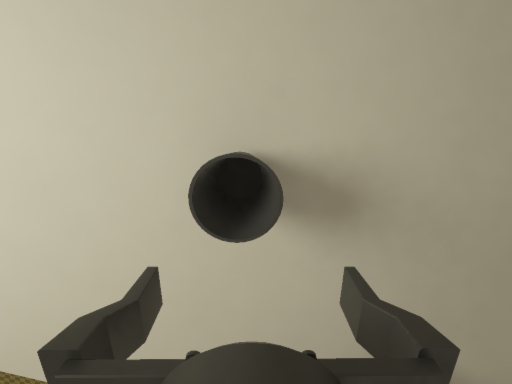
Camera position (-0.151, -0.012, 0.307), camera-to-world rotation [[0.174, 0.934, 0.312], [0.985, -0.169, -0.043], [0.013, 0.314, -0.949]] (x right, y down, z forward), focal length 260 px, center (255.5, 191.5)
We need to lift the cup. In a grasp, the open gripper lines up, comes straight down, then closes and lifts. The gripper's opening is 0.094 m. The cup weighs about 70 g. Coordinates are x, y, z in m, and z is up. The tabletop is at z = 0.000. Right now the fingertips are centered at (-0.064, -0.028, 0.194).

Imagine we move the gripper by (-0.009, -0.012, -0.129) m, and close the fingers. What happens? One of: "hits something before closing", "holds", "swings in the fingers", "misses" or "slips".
holds

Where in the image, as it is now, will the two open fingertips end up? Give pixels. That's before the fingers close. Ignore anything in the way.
(189, 193) and (285, 193)
